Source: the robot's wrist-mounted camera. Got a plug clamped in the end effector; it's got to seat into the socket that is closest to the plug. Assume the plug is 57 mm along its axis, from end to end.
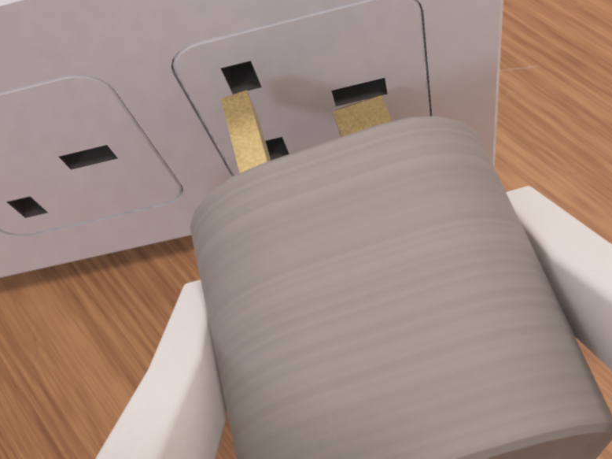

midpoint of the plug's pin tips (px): (313, 123)
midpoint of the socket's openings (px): (314, 103)
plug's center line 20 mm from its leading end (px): (348, 231)
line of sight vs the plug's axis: 56°
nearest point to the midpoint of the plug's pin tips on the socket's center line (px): (319, 124)
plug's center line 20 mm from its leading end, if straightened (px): (334, 235)
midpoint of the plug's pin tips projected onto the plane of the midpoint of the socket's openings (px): (308, 101)
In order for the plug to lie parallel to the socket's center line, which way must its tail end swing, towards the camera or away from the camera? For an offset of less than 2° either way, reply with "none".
none
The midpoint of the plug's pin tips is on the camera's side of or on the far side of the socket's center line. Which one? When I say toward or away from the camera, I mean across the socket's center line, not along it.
camera's side
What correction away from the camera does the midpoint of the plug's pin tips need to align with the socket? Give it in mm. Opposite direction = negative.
0.8
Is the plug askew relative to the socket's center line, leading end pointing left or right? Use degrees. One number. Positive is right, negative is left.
-6
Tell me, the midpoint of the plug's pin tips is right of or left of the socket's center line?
left
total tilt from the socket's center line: 6°
